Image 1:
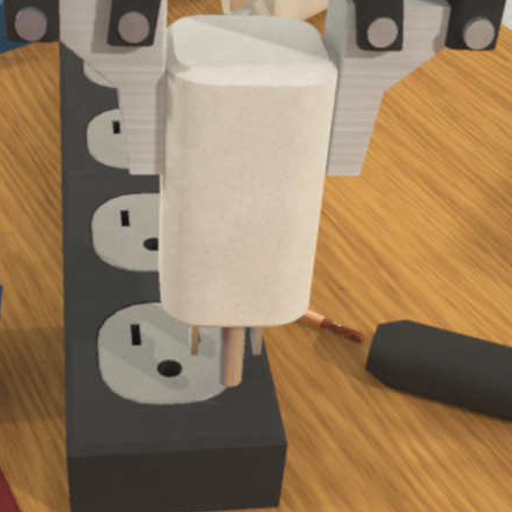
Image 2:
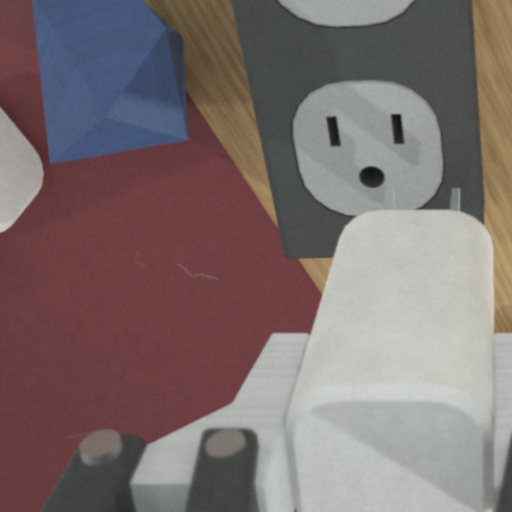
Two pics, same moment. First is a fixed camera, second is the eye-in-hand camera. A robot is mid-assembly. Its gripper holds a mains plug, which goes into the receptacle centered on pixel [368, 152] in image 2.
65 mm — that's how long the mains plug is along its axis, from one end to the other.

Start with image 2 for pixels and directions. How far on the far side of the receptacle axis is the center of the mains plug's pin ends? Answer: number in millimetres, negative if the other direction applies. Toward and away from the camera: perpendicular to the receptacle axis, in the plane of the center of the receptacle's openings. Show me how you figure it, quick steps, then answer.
Image 2: tip at (424,223), receptacle at (368,152)
Image 1: tip at (226,362), receptacle at (167,349)
Let g be the gap along the axis, d the offset away from image 2's camera, and s the offset to the right in image 2
s ≈ 13.5 mm
In image 2 it looks 11.2 mm out along the axis: 0.53 g + 0.84 d - 0.06 s = 11.2
In image 1 it looks -2.4 mm out along the axis: 0.73 g - 0.67 d - 0.1 s = -2.4
Solving: g = 7.4 mm, d = 9.6 mm
Answer: 9.6

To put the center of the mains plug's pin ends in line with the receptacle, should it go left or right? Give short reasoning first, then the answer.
Tip at (424,223), receptacle at (368,152)
Gap along the axis ≈ 7.4 mm
Pushed straight in, it lands at (427,202)
Its miss has a component of 66.6 px right
Scale that way ≈ 4.94 px/mm
Offset = 66.6 / 4.94 = 13.5 mm
Answer: left

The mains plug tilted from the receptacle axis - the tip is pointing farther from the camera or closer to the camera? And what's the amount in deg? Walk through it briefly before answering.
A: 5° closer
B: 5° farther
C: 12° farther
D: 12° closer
If it were straight, the mains plug would be seen about 36° from end-on
It's seen about 31° from end-on
Its tail end leans 36 - 31 = 5° closer to the camera, so its tip points farther from the camera
Answer: B

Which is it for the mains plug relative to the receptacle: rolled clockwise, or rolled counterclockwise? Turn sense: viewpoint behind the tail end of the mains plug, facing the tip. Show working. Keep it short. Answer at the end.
Across its tip, its midline runs from (389,223) to (460,223)
Matched to the receptacle, that would run from (389,225) to (460,222)
So it's rolled about 3° clockwise
Answer: clockwise
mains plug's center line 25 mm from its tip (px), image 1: (233,256)
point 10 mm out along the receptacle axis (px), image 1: (168,313)
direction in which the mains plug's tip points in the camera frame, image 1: [-0.05, 0.79, 0.61]
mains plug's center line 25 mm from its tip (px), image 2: (414,296)
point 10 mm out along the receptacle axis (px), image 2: (361,179)
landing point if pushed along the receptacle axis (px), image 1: (224,388)

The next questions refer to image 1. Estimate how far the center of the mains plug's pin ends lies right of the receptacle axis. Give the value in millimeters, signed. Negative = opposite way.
12.3
